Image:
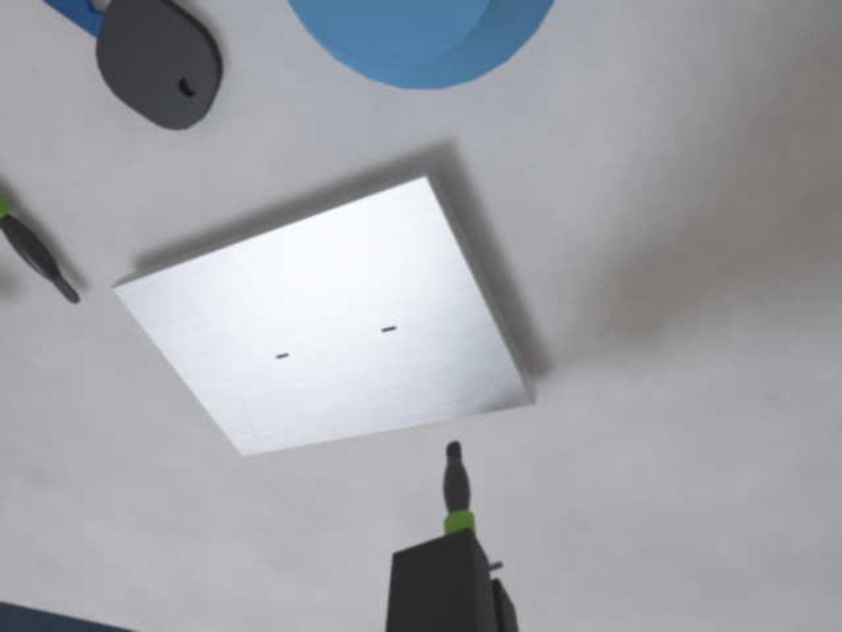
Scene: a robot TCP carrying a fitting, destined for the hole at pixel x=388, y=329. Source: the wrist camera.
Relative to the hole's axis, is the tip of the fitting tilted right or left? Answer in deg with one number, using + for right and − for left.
-10
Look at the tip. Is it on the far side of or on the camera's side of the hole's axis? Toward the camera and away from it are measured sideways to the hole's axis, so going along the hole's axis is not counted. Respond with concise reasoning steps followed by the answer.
Tip at (453, 442), hole at (388, 329)
Gap along the axis ≈ 0.5 mm
Pushed straight in, it lands at (453, 440)
Its miss has a component of 82.5 px away from the camera
Scale that way ≈ 2.9 px/mm
Offset = 82.5 / 2.9 = 28.4 mm
So: Far side
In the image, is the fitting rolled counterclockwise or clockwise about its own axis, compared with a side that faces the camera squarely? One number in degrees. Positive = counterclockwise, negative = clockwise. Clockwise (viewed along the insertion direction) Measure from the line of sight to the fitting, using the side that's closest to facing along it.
20
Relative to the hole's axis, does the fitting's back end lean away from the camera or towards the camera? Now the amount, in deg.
14° towards
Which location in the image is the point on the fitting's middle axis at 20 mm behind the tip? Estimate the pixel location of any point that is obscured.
(456, 493)
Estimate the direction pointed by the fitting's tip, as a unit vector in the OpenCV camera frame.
[0.00, -0.43, 0.90]
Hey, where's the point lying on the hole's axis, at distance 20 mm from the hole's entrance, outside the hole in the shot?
(363, 384)
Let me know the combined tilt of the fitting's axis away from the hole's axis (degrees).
17
